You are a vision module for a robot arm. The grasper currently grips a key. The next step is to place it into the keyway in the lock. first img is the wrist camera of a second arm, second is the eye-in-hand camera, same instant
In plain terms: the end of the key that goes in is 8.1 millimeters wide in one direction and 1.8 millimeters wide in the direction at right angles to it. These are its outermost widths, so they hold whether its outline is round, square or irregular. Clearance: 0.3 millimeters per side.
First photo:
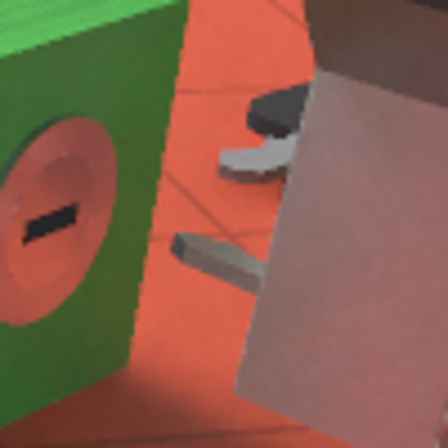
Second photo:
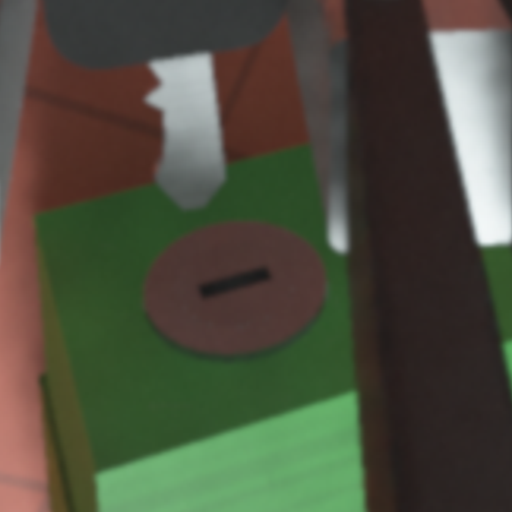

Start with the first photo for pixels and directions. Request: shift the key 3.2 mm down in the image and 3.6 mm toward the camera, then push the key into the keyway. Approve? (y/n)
No. Tilt the key's back end 3° toward the camera, pivoting on its tip. Twist it 13° counterclockwise, as seen from its back end. Then make that move, and slide it straight in.
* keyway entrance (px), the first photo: (50, 222)
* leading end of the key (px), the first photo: (177, 240)
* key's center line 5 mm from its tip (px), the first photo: (220, 259)
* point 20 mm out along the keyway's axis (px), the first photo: (214, 292)
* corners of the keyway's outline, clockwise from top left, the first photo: (25, 222), (79, 200), (75, 223), (21, 245)
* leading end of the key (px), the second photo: (193, 203)
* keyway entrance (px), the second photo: (234, 282)
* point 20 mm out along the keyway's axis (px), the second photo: (223, 124)
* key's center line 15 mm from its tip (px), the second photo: (177, 80)
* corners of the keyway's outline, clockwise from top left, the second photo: (196, 285), (266, 265), (273, 279), (202, 300)
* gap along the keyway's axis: 12.2 mm
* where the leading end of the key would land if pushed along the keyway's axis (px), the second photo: (200, 300)
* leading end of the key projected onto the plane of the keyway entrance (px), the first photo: (80, 200)
